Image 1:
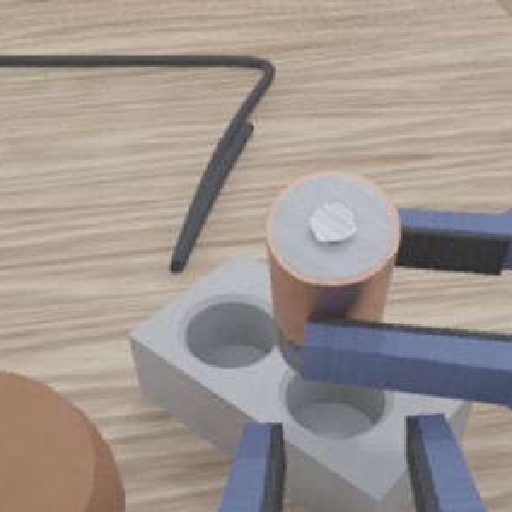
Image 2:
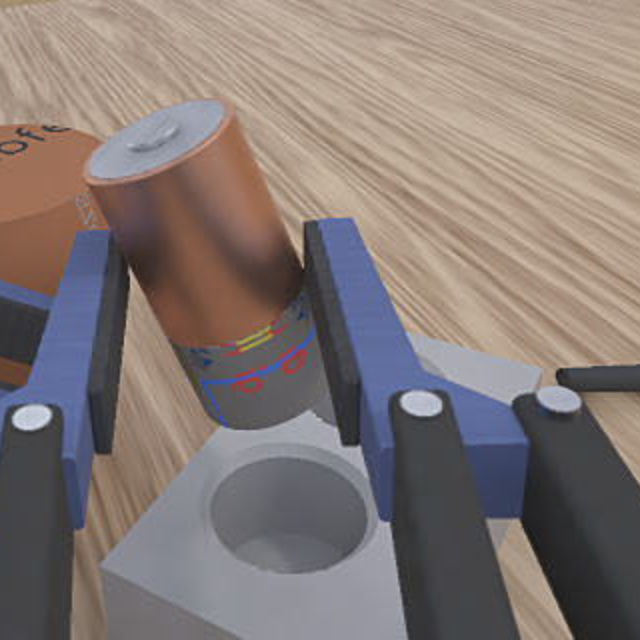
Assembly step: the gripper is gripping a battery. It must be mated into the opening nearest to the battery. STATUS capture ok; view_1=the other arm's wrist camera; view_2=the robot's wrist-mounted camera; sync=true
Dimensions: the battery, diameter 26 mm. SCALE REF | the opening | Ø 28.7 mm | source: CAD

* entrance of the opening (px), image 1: (335, 393)
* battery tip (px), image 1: (326, 334)
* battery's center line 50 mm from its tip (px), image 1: (332, 225)
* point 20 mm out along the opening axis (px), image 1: (340, 344)
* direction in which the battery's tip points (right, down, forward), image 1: [0.03, 0.38, 0.93]
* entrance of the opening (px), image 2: (287, 502)
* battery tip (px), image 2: (270, 378)
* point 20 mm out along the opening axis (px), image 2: (285, 414)
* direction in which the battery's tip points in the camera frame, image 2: [0.41, 0.84, 0.35]
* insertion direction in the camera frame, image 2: [0.08, 0.92, 0.39]
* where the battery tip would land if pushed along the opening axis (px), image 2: (273, 488)
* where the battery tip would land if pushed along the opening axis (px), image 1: (322, 397)
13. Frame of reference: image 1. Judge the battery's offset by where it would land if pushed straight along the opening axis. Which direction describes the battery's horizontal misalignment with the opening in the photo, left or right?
Left
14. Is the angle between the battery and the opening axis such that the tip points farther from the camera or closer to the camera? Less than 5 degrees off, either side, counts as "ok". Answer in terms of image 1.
farther
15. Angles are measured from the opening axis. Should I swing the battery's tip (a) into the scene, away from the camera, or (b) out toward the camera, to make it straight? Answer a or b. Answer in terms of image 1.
b
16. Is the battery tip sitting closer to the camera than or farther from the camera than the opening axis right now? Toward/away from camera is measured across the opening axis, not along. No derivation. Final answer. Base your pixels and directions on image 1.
closer
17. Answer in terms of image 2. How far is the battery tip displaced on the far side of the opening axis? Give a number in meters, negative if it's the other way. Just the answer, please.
0.0035
